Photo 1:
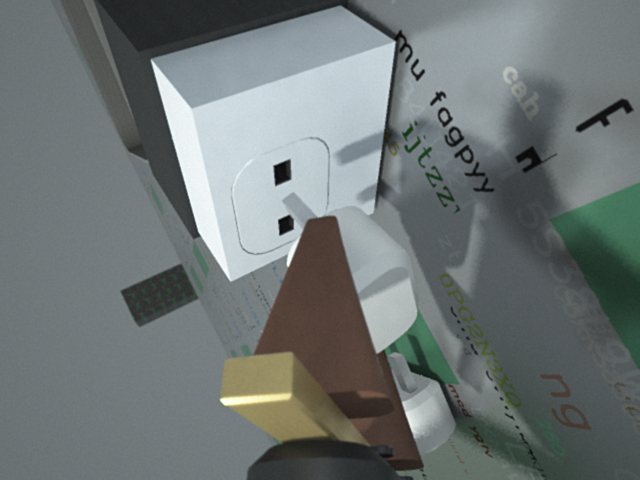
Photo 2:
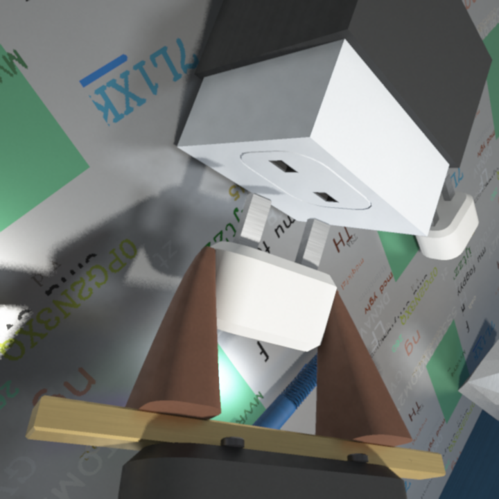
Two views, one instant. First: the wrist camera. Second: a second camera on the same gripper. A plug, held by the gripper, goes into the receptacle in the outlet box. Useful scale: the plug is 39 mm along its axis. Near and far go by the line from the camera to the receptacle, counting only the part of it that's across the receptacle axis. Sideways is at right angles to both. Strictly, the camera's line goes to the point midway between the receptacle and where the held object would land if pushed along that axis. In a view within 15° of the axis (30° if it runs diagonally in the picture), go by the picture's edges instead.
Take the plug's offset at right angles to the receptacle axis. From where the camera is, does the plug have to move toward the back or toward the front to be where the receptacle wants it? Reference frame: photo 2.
back

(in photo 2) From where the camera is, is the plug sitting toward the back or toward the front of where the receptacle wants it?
front

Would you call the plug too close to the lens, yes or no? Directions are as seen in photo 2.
Yes

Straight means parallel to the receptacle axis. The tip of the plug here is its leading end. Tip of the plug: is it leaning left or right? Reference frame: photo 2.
Left.

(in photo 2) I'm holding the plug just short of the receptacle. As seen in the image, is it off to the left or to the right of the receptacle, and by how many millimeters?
To the left, 1.7 mm

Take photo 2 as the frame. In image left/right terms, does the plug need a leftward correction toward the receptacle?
No

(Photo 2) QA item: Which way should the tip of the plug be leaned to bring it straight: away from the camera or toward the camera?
The tip should be leaned 3° away from the camera.
